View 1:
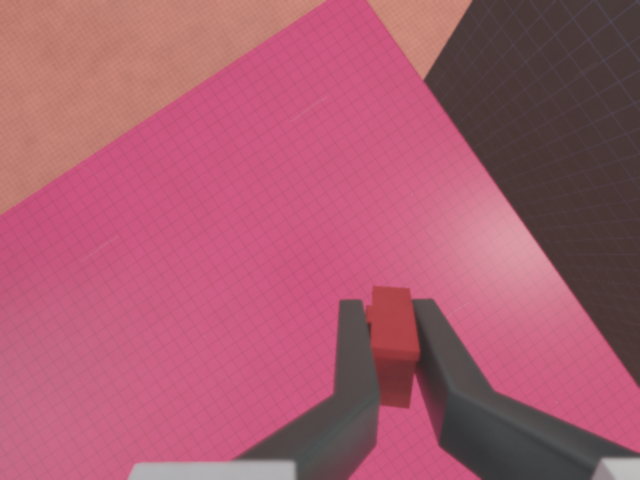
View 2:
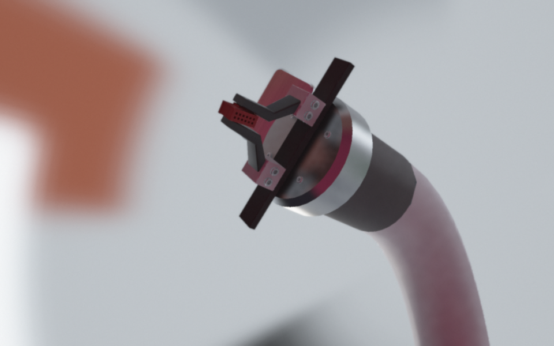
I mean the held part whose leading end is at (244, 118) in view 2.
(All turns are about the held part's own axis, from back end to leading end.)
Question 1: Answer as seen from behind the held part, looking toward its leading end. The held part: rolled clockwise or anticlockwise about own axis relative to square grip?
clockwise
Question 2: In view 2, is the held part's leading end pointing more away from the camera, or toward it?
toward
